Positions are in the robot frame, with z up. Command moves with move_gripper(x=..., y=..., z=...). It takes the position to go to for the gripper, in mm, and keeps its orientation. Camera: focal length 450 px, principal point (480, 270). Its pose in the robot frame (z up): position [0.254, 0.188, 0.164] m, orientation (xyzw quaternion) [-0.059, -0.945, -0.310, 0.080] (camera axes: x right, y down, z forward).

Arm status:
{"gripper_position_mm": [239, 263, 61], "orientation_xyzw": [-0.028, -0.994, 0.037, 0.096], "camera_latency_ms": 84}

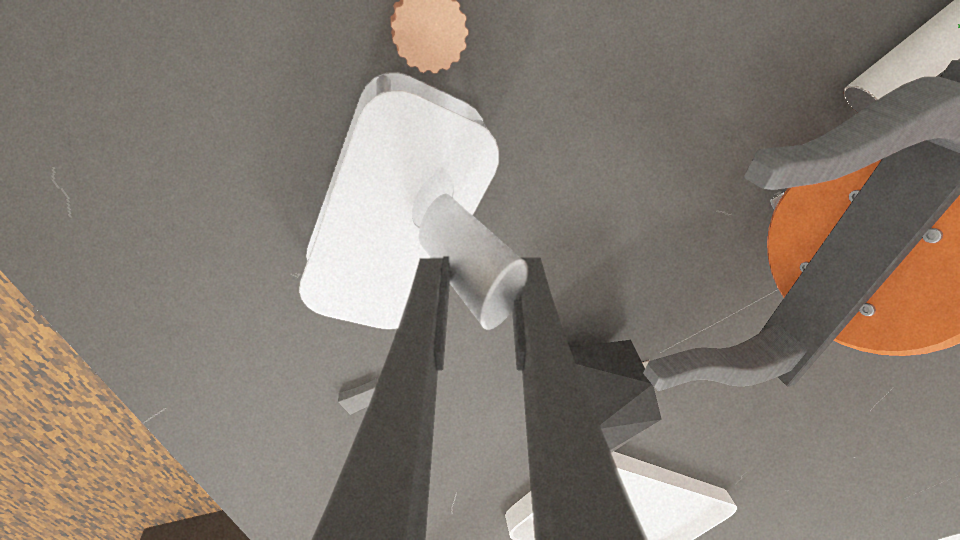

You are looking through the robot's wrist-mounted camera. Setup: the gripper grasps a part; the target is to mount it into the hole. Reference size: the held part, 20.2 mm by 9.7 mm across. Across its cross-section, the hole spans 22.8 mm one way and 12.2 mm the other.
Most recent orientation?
[-0.028, -0.994, 0.037, 0.096]
